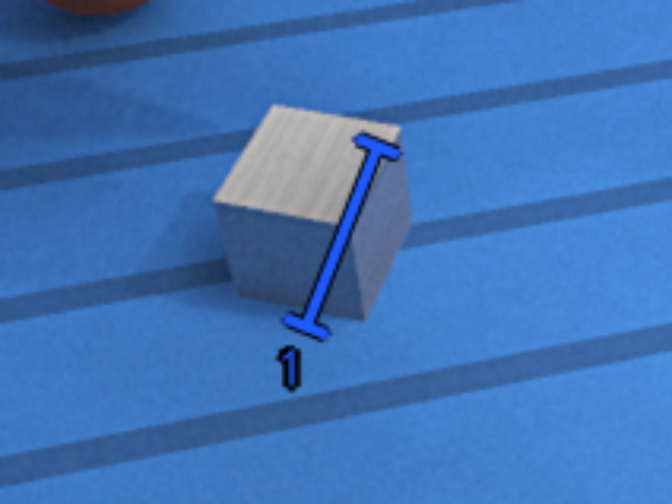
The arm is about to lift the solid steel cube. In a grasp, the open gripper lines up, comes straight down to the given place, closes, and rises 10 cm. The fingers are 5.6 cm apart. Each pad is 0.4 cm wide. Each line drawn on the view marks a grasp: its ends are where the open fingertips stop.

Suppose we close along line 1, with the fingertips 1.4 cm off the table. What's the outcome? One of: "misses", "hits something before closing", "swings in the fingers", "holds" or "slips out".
holds
